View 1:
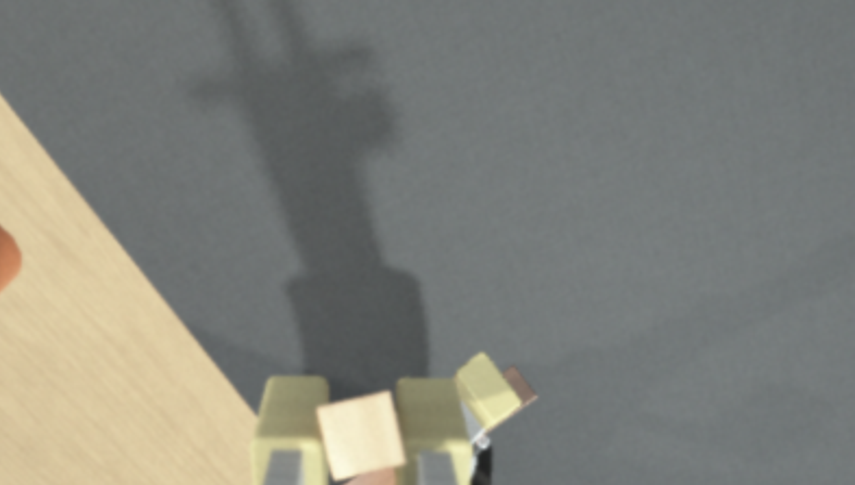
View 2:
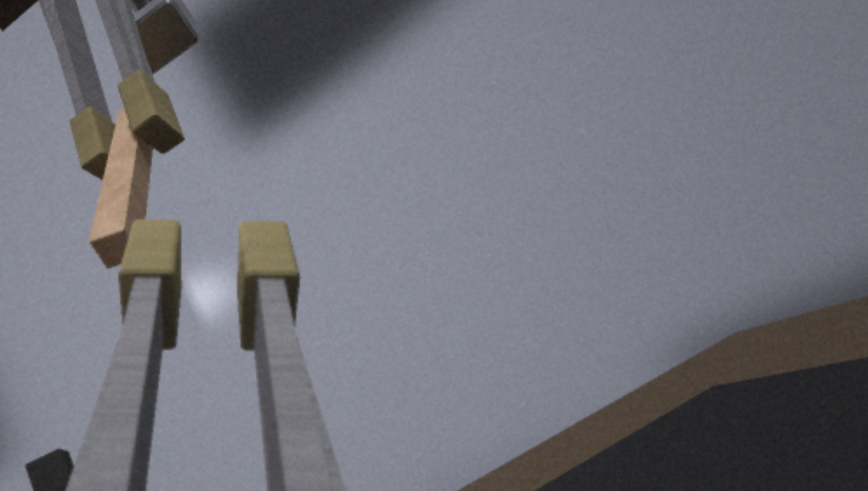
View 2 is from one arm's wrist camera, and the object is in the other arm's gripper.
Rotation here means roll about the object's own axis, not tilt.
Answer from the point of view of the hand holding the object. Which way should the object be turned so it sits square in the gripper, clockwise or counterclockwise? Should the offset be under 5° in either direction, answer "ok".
clockwise

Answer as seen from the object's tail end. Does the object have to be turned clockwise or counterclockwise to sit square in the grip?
clockwise
